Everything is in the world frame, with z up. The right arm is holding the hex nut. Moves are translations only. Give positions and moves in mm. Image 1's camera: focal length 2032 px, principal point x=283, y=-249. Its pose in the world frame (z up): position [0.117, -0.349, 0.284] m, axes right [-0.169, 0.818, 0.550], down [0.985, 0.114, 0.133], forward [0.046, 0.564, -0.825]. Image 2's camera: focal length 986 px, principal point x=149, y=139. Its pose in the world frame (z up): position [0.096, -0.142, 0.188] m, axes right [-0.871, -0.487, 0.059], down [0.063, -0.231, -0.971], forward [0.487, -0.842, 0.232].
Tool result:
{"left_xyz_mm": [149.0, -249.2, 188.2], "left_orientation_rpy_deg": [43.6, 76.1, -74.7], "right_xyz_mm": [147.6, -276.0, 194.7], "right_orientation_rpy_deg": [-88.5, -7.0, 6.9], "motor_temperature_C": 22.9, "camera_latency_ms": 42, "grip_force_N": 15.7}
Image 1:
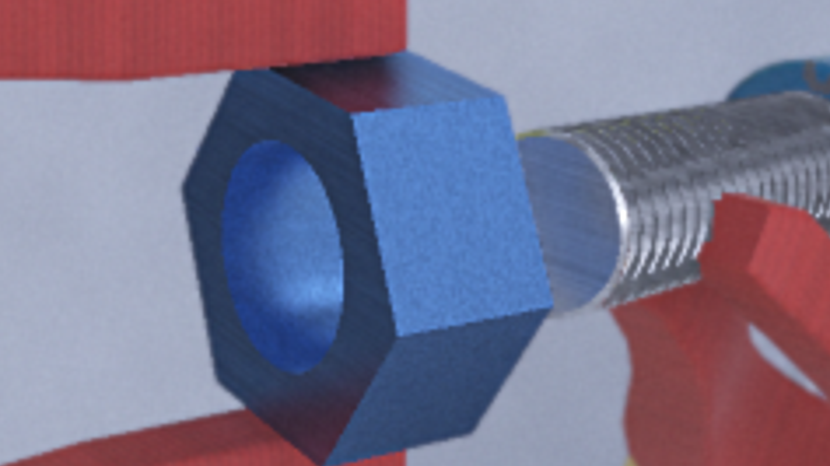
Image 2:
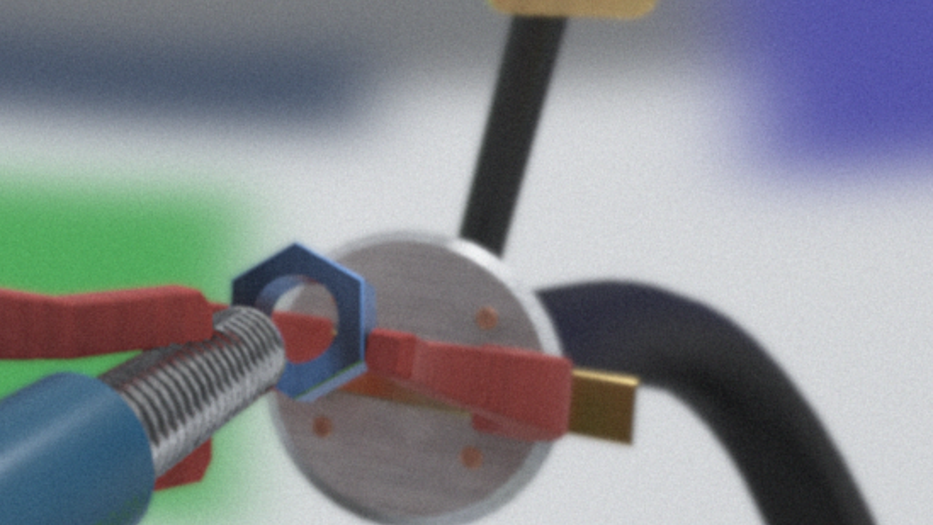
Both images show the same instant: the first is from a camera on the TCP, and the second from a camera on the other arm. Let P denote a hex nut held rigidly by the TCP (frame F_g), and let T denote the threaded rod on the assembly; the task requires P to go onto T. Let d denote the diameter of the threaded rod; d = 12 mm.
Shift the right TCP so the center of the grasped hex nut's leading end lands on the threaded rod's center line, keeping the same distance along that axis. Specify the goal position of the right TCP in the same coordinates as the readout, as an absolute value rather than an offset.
[149.2, -276.3, 193.9]
